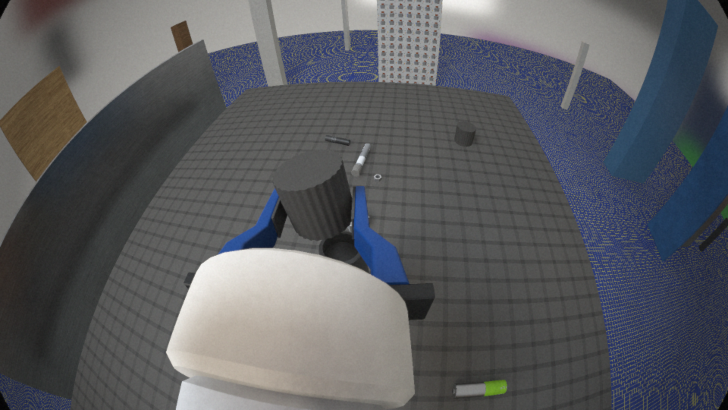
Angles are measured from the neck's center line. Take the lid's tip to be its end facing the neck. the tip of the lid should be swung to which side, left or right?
left
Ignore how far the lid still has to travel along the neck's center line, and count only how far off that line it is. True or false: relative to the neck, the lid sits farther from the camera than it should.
False
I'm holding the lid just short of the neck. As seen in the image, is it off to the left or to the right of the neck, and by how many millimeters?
To the left, 7.5 mm
